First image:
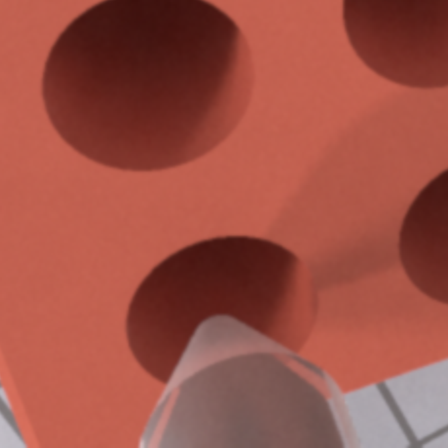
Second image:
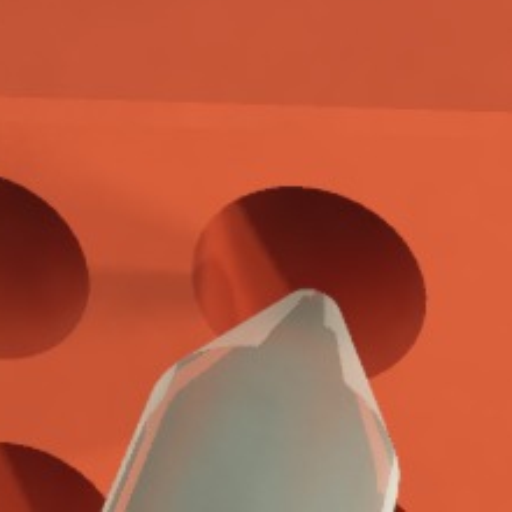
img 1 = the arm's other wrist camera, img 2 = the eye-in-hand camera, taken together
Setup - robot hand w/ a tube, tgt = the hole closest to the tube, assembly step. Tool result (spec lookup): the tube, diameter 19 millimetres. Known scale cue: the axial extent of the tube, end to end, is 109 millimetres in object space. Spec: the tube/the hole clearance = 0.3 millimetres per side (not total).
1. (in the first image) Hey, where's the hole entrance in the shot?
(224, 315)
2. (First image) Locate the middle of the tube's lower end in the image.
(218, 335)
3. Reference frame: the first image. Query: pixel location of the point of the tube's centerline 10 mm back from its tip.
(233, 395)
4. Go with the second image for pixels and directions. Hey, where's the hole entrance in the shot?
(306, 288)
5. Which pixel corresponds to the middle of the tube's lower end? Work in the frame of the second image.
(312, 313)
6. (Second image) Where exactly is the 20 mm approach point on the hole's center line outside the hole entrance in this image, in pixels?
(270, 440)
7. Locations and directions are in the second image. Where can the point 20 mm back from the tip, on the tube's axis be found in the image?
(260, 478)
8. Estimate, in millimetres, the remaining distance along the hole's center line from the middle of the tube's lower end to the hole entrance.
3.2 mm
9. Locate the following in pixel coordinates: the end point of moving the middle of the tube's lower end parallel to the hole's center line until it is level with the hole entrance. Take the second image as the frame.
(317, 291)
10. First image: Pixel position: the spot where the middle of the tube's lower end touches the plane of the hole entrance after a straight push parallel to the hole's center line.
(215, 316)
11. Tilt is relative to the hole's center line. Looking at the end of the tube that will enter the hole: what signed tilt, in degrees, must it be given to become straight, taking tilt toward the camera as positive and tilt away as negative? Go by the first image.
2°
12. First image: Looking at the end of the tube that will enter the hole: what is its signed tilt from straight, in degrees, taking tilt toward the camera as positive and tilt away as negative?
-2°
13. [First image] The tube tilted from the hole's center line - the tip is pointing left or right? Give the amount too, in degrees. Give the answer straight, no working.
left, 3°
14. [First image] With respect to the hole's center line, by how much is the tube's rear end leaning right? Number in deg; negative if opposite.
3
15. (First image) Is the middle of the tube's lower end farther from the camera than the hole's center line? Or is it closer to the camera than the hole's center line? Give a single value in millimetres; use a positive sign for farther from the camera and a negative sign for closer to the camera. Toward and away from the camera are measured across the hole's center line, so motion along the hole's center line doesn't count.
-0.2
